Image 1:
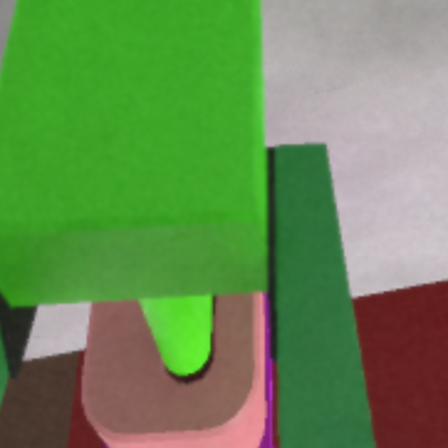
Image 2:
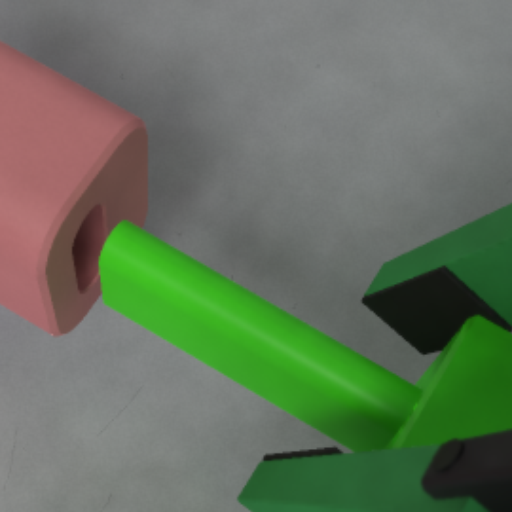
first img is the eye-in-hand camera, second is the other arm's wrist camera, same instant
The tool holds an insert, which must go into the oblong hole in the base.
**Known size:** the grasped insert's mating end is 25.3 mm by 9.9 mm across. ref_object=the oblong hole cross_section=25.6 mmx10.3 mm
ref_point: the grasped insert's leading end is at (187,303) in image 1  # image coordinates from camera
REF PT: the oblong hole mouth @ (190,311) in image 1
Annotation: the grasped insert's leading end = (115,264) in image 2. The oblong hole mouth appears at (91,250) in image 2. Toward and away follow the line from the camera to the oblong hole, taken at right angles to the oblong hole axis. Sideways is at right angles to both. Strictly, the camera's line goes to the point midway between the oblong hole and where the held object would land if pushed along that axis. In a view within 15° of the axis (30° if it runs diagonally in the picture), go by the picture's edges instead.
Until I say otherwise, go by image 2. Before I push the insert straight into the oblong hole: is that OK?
Yes. It's lined up and straight, so guide it straight in.
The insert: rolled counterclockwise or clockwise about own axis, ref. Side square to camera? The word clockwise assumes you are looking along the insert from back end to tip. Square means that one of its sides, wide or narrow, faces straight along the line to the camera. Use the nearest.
clockwise
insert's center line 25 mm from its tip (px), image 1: (175,259)
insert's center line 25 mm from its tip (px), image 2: (226,329)
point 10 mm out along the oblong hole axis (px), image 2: (135,276)
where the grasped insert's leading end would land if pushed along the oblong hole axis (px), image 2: (91,250)
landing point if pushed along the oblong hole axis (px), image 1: (190,311)
